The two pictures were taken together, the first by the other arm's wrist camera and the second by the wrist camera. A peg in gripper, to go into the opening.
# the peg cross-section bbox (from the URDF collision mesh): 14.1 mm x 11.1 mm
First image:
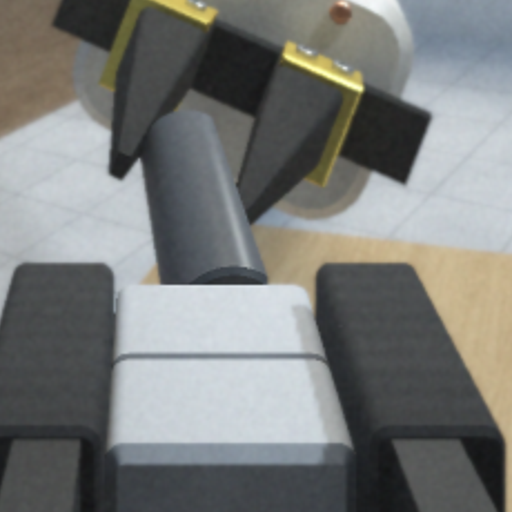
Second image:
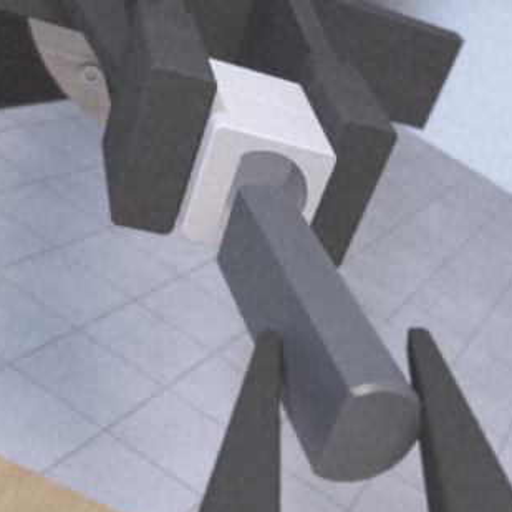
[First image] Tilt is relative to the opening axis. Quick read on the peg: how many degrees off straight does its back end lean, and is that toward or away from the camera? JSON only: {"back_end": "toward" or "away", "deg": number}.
{"back_end": "toward", "deg": 4}
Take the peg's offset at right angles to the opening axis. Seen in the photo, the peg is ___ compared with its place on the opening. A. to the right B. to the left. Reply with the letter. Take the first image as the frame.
A
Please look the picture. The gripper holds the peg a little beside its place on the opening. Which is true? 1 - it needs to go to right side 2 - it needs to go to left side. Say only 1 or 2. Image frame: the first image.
2
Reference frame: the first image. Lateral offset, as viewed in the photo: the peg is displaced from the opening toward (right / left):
Right
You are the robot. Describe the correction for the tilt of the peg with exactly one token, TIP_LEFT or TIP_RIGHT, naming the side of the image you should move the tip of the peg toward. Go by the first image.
TIP_LEFT
